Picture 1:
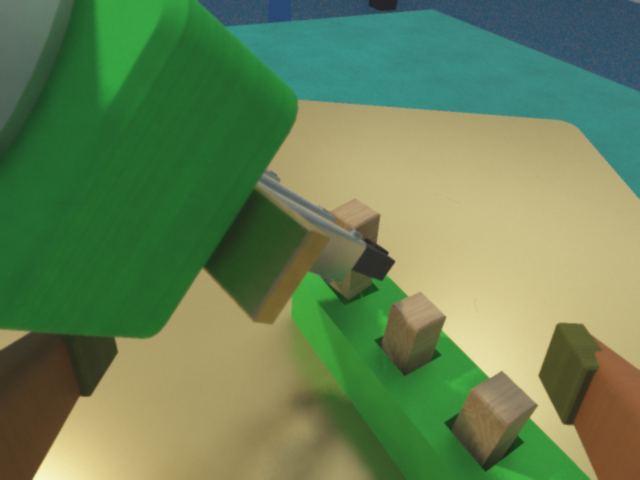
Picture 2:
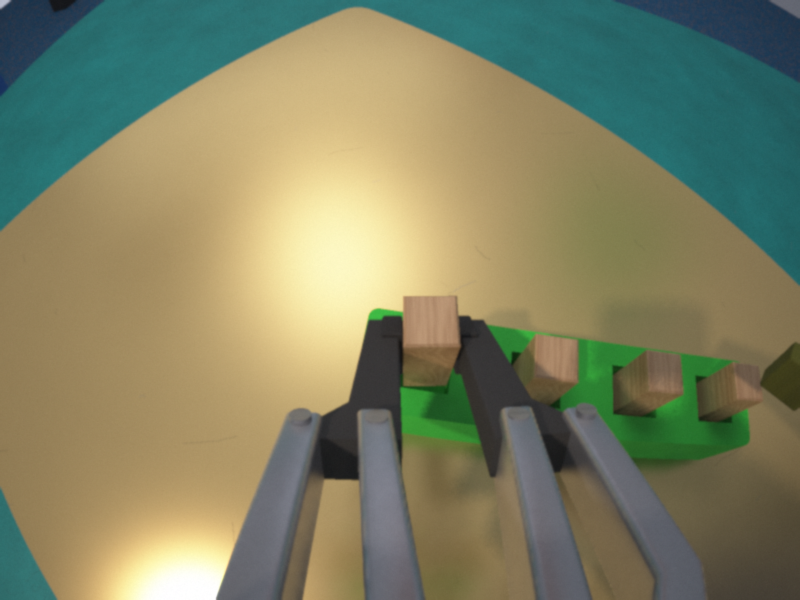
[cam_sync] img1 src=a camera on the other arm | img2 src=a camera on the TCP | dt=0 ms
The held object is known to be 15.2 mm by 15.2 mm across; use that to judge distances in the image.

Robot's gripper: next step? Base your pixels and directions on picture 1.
Swing the held object's rear end 2° right, pivoting on its lower end. Roll it 10° clockwise, as seen from its rear end. Then push it straight in.
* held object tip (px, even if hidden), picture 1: (348, 283)
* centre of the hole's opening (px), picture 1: (350, 283)
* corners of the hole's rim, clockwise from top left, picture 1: (321, 277), (355, 264), (379, 290), (344, 305)
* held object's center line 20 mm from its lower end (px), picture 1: (351, 252)
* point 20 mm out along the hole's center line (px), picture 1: (354, 252)
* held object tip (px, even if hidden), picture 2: (424, 366)
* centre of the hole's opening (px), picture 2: (423, 363)
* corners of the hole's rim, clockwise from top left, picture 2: (400, 334), (454, 342), (447, 394), (391, 385)
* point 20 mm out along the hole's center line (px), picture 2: (428, 343)
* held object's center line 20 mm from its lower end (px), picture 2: (427, 347)
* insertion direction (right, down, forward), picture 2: [-0.02, 0.47, 0.88]
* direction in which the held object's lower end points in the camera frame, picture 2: [0.01, 0.43, 0.90]
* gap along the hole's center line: 0.6 mm
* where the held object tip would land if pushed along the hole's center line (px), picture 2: (424, 366)
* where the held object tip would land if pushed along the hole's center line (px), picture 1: (348, 284)
